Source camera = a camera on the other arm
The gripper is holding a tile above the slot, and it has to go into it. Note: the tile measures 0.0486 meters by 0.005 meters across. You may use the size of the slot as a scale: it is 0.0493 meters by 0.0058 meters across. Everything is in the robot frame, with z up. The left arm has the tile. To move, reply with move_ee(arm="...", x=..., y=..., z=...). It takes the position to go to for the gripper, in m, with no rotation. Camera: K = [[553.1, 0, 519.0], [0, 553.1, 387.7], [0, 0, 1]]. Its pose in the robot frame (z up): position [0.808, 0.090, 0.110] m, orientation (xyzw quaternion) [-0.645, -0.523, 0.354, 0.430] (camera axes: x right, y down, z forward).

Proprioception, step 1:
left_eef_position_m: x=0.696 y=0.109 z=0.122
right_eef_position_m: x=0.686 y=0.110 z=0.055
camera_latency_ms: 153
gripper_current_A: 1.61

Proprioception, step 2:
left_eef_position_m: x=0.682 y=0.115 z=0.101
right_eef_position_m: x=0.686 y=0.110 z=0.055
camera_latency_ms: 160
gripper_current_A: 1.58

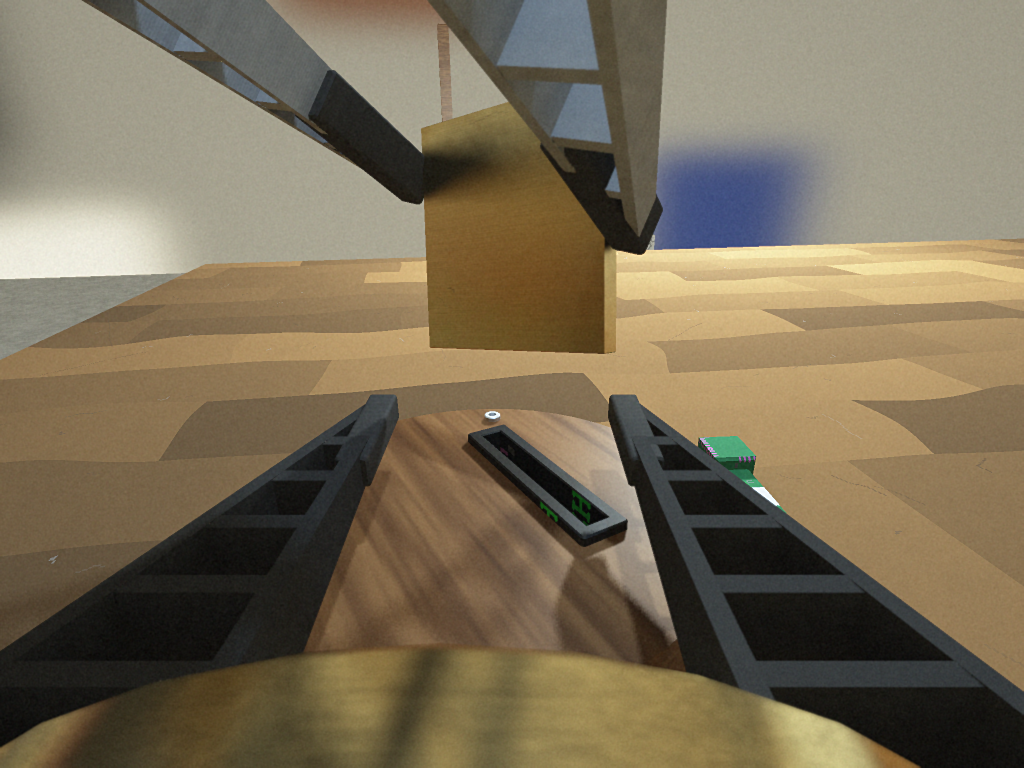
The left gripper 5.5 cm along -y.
move_ee(arm="left", x=0.682, y=0.060, z=0.101)
